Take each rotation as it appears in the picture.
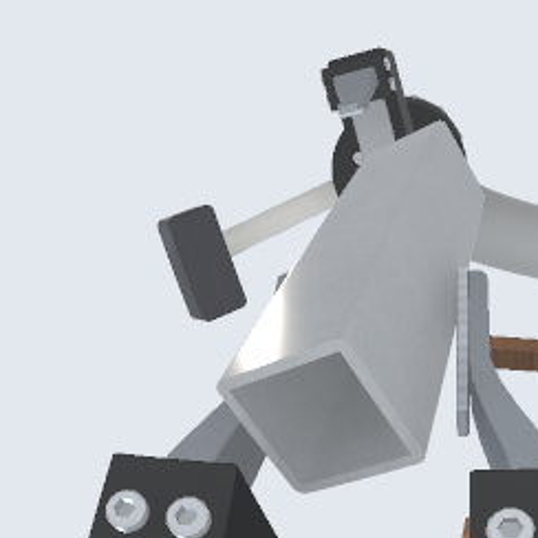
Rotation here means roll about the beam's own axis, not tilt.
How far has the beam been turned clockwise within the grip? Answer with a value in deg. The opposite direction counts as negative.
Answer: -26
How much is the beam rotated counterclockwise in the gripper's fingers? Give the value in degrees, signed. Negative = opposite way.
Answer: 26
